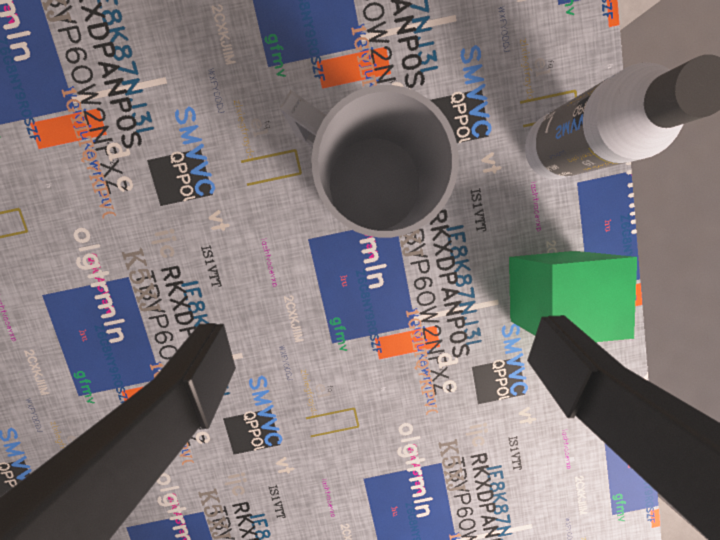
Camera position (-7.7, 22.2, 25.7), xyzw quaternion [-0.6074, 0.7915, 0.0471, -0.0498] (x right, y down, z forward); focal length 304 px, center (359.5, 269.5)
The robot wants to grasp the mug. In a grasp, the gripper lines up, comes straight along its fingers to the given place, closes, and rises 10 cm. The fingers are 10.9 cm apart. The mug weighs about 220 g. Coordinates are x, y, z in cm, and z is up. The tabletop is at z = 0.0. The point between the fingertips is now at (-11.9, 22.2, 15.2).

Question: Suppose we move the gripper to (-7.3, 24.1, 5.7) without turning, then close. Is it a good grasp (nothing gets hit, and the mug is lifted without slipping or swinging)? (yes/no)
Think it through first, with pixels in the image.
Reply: Open fingertips: (239, 230) and (407, 228)
Their height above the table: 5.7 cm
Way in: a finger hits the mug at (417, 227).
Answer: no
